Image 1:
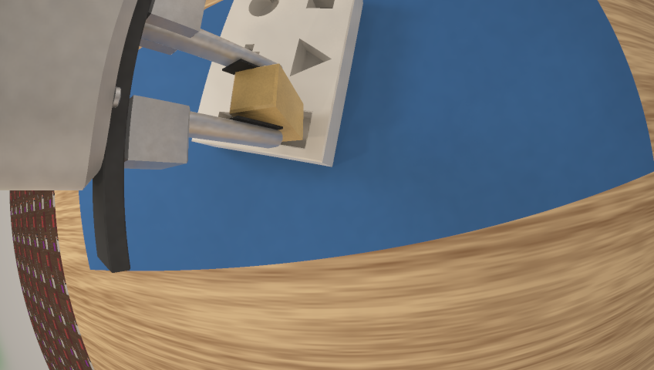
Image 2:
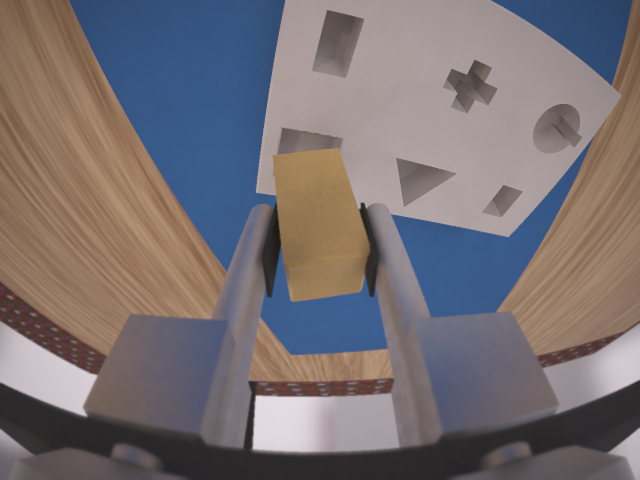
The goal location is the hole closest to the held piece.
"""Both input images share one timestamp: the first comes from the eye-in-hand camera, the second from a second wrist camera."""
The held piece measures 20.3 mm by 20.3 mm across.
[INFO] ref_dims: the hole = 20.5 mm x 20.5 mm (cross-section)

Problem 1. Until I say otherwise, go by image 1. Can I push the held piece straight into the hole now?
No. Swing the held piece's tail end 9° toward the bottom of the picture, pivoting on its tip. Turn it 13° clockwise, as seen from its tail end. Then push it straight in.
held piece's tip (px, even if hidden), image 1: [285, 124]
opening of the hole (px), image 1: [290, 127]
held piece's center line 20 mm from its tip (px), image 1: [271, 108]
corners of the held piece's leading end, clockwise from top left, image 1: [270, 110], [302, 106], [301, 138], [268, 141]
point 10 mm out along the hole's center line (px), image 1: [284, 123]
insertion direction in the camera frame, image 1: [0.22, 0.02, 0.98]
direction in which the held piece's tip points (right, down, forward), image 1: [0.19, 0.18, 0.97]
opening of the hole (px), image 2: [306, 157]
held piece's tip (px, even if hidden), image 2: [306, 173]
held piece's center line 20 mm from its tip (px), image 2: [315, 219]
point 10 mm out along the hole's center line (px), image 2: [306, 176]
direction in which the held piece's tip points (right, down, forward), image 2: [-0.15, -0.80, 0.58]
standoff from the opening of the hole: 8.6 mm
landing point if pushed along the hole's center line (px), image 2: [306, 157]
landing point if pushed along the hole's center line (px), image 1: [290, 127]
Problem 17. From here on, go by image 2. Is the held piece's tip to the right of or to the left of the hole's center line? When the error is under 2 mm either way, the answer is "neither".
neither
